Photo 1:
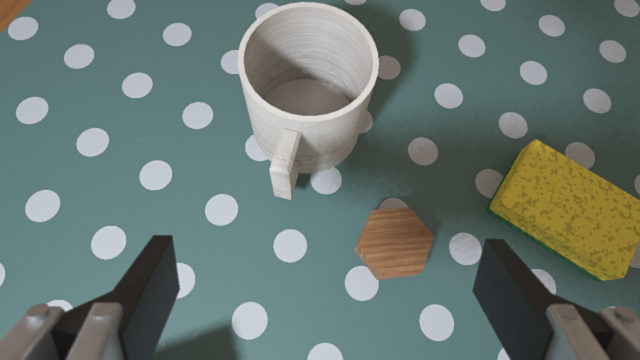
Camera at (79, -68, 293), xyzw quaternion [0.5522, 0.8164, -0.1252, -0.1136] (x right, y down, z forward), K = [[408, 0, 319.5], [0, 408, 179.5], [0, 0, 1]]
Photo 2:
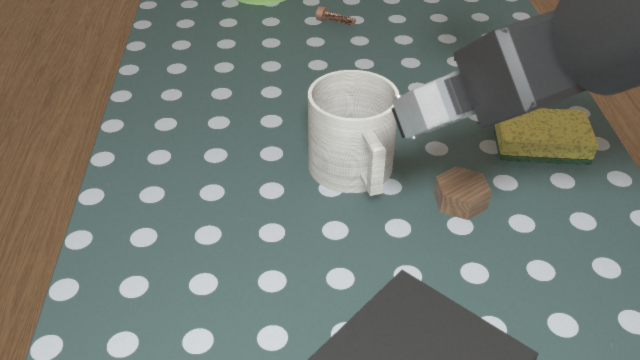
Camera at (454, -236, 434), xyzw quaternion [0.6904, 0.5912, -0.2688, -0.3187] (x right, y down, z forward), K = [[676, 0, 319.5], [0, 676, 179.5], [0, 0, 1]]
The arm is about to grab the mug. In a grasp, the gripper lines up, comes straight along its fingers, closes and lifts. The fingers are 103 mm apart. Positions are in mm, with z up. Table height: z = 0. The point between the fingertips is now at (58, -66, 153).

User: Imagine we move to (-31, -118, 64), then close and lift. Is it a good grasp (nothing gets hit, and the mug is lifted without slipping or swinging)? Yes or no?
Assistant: Yes

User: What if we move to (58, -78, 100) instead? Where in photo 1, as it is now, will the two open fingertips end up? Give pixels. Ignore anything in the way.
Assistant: (184, 269) and (406, 270)

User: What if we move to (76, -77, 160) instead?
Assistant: (109, 302) and (441, 304)
